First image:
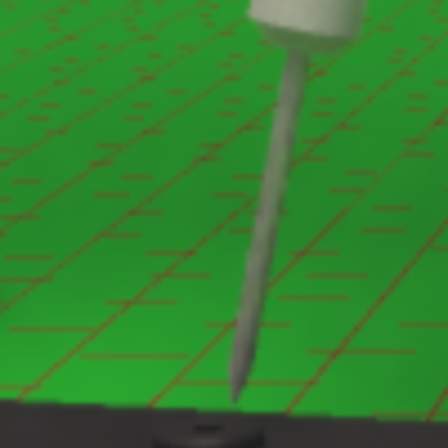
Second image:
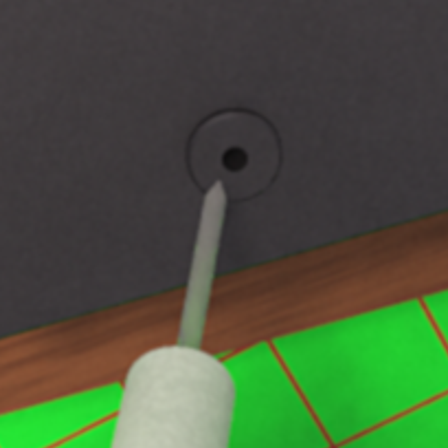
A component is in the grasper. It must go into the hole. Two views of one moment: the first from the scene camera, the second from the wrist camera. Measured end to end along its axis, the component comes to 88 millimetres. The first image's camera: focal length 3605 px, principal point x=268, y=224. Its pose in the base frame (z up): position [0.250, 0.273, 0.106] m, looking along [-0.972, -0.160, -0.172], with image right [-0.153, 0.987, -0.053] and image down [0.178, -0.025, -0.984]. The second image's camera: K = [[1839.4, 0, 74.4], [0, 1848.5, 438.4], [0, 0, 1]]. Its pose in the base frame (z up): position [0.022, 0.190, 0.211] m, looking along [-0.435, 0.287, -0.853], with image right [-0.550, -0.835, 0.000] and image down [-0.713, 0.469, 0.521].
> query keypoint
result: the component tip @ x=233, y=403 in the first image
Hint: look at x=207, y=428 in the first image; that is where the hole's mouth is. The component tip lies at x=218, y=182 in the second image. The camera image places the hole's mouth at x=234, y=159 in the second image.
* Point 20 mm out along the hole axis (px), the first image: x=194, y=200
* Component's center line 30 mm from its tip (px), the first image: x=297, y=63
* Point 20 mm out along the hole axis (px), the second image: x=250, y=244
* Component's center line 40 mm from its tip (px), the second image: x=171, y=439
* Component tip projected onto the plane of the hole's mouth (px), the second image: x=217, y=174
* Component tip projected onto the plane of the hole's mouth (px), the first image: x=234, y=426

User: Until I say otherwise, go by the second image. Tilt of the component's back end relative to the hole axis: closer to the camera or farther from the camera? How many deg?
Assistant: Farther, 8 degrees

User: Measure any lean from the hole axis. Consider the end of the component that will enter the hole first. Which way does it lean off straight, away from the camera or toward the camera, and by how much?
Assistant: Toward the camera, 8°

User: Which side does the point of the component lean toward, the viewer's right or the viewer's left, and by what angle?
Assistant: The viewer's right, 11°

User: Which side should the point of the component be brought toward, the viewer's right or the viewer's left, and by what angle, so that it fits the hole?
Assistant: The viewer's left, 11°

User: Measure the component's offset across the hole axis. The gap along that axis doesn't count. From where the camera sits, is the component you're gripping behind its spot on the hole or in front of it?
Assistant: Behind

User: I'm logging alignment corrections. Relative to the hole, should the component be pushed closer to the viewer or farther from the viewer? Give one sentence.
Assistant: It should be pushed closer to the viewer.

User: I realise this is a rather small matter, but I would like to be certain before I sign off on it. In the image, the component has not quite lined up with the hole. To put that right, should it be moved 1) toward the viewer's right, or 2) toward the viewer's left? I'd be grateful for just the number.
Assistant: 1

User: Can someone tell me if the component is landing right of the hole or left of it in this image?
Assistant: It's landing left of it.

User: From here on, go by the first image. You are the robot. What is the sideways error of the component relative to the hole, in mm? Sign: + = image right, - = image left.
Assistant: +2.3 mm
